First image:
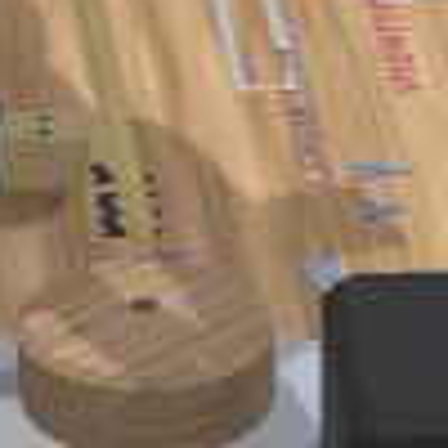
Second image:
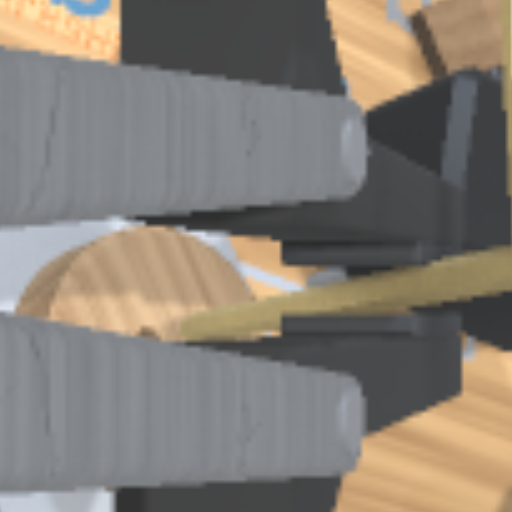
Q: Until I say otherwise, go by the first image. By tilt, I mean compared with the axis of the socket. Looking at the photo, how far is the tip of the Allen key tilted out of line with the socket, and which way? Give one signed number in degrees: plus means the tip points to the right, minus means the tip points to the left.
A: 11°
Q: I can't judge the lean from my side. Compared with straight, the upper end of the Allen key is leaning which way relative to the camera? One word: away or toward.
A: away
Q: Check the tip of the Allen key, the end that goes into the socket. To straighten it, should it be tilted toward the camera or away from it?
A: Away from it
